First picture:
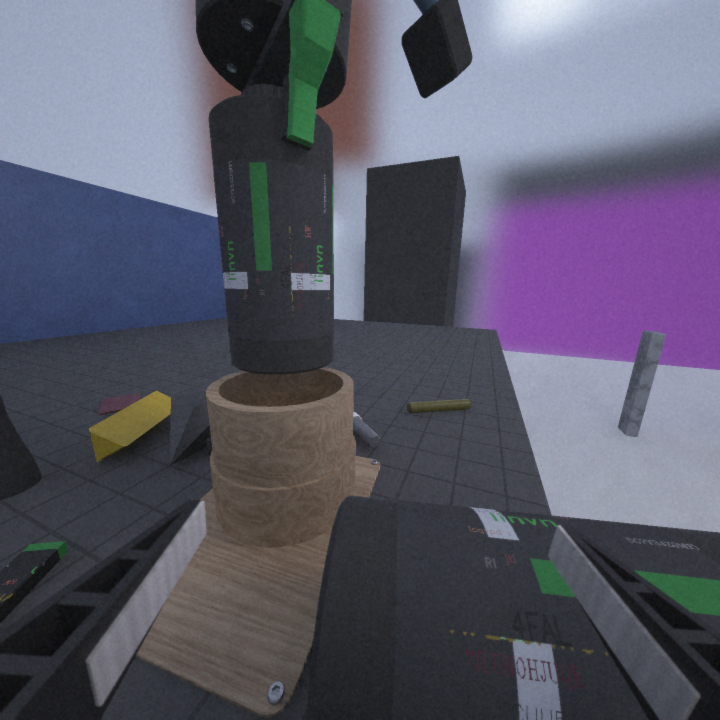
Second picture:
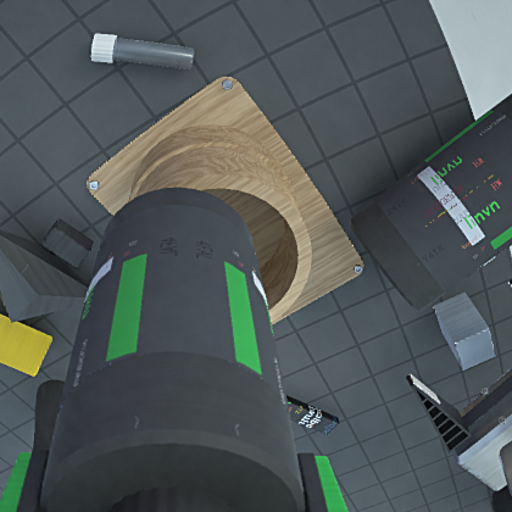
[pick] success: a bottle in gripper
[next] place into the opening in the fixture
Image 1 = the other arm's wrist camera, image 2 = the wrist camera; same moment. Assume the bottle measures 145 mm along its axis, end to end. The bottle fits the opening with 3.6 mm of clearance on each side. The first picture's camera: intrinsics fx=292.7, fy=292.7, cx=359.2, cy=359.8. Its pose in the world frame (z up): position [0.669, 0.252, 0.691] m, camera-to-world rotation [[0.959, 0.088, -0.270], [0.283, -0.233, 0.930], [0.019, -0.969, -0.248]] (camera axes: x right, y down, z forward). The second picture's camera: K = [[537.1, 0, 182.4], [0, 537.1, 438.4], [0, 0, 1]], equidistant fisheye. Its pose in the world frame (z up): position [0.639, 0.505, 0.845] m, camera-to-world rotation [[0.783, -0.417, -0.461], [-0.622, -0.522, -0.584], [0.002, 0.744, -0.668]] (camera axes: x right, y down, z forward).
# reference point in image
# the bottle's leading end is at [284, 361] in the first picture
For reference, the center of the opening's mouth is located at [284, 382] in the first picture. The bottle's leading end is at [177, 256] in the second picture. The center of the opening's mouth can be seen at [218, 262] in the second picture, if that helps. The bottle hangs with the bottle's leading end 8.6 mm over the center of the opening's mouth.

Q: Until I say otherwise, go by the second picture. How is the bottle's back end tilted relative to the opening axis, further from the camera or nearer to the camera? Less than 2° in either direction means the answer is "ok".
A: ok
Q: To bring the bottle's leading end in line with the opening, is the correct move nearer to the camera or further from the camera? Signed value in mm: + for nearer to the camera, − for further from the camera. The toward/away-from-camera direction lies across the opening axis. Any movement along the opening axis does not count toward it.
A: -9.1
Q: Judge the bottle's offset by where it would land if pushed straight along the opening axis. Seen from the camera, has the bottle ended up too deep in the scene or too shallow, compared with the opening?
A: Too shallow
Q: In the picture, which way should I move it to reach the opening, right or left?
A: right
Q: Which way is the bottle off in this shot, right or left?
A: It's off to the left.
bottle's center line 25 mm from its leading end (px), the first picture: [283, 323]
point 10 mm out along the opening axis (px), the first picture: [283, 367]
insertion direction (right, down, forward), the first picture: [-0.02, 0.97, 0.25]
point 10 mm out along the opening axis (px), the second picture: [219, 274]
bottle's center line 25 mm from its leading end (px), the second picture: [176, 286]
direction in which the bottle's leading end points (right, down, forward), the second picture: [0.00, -0.74, 0.67]
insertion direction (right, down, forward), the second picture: [0.00, -0.74, 0.67]
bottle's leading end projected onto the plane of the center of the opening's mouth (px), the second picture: [177, 247]
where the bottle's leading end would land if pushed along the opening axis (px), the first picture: [285, 373]
